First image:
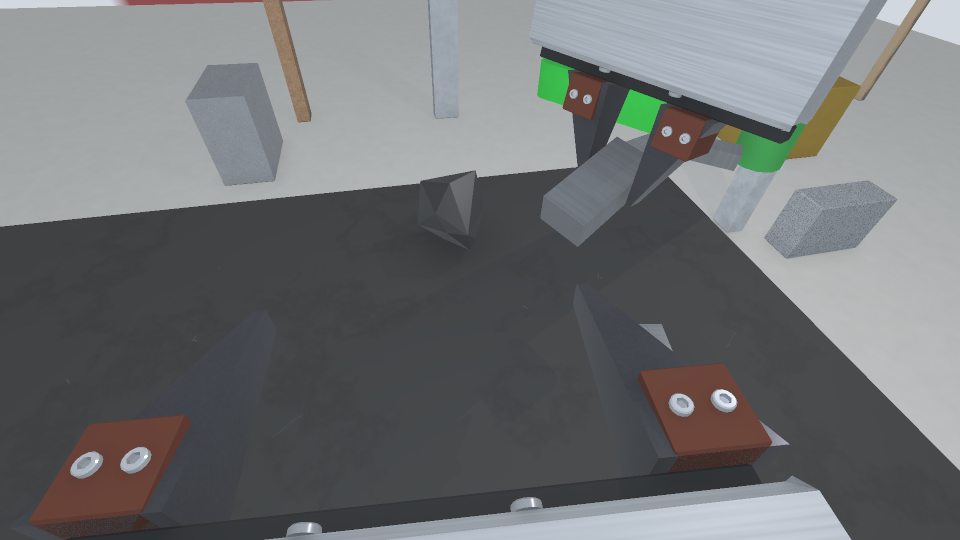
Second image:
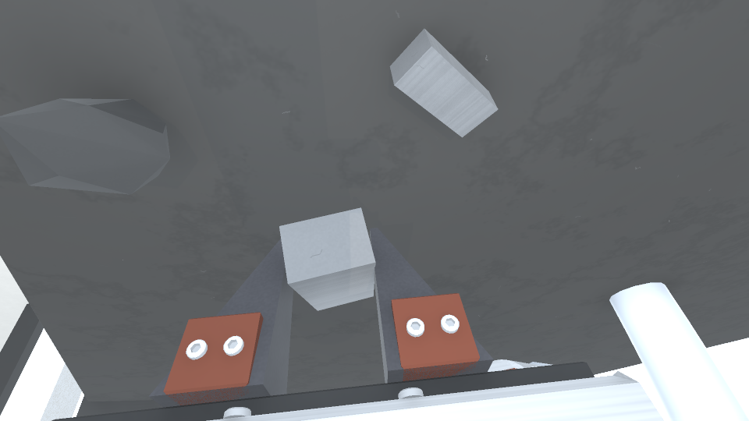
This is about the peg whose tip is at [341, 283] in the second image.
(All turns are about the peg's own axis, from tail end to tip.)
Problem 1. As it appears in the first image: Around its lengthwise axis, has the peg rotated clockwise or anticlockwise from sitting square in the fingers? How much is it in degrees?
8.9° clockwise
